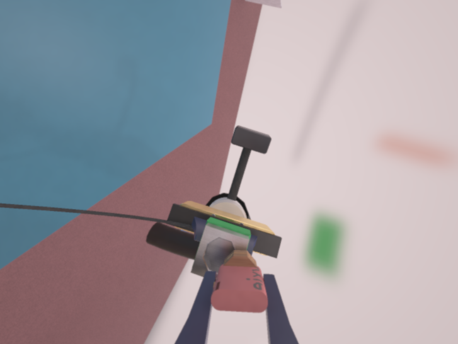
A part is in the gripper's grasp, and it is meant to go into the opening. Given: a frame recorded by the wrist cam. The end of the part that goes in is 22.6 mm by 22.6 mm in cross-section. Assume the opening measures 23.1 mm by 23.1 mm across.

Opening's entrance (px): (220, 256)
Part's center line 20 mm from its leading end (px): (239, 281)
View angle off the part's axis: 23°
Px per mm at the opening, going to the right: 1.4
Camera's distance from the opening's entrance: 14.9 cm
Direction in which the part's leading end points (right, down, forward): [0.03, 0.16, 0.99]
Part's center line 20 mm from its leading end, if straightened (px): (239, 280)
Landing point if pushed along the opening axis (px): (240, 265)

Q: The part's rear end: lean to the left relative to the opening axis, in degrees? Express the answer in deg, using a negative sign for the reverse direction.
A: 0

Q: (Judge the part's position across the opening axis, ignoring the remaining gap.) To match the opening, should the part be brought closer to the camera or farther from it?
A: Closer

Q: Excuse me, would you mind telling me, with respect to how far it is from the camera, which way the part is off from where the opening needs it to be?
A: Too far from the camera
